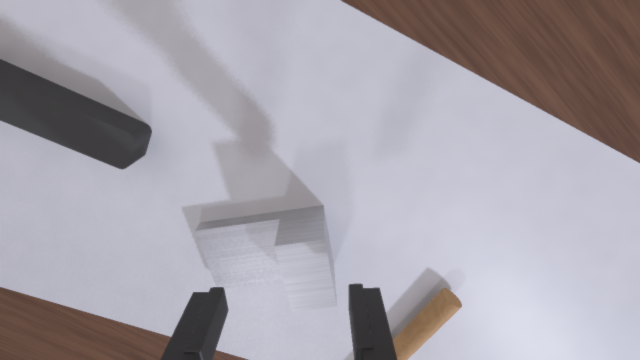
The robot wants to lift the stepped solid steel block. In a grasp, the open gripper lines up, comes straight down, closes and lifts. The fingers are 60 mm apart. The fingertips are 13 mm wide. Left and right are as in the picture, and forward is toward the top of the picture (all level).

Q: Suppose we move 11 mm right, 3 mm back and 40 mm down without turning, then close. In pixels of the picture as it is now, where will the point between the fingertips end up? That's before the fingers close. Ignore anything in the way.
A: (312, 251)

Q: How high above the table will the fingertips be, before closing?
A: 12 mm

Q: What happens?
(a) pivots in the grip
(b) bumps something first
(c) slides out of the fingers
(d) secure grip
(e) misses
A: d
